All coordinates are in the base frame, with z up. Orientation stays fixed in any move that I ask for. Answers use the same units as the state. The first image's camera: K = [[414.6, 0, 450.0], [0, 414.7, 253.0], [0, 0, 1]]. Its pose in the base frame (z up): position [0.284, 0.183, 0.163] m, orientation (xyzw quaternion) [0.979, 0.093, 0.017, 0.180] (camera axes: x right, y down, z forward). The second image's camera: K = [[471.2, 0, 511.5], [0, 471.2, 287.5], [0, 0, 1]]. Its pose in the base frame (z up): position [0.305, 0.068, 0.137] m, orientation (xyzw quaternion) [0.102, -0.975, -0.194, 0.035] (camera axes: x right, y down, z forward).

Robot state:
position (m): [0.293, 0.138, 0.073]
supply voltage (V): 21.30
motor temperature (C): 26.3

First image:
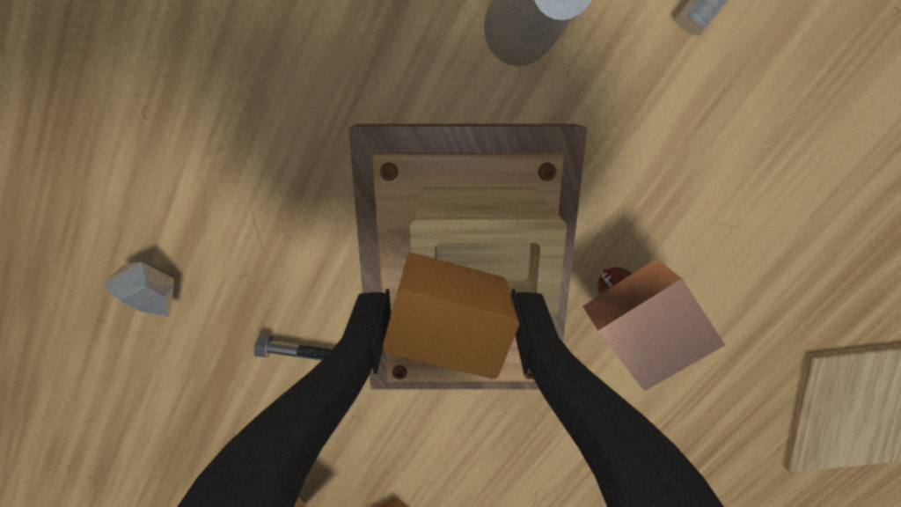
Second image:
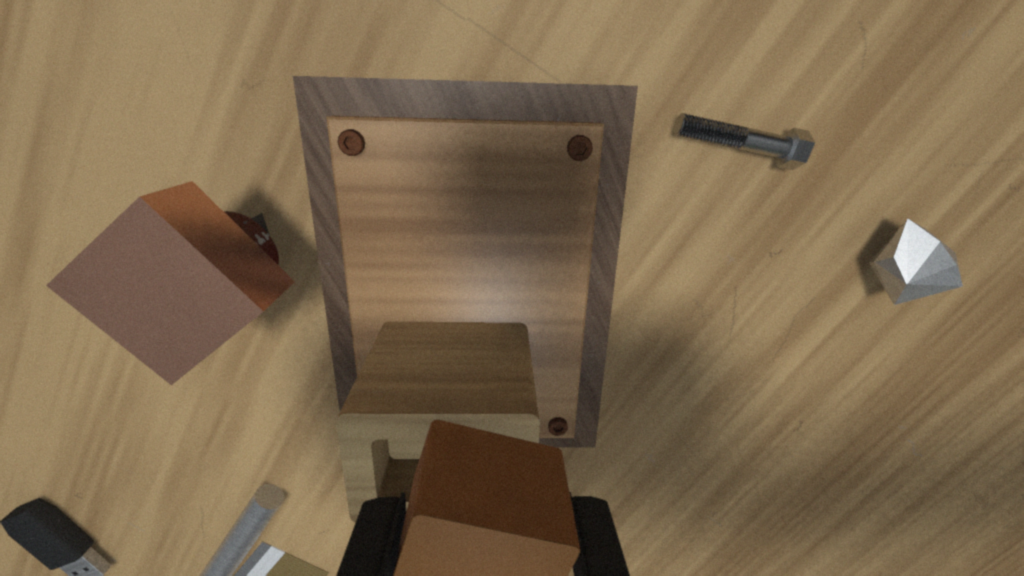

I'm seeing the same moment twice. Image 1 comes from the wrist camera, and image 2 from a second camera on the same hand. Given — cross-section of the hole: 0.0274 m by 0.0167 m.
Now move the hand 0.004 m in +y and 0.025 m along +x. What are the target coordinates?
[0.318, 0.142, 0.073]

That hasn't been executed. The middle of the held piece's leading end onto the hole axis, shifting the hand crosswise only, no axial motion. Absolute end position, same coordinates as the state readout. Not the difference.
[0.302, 0.144, 0.073]
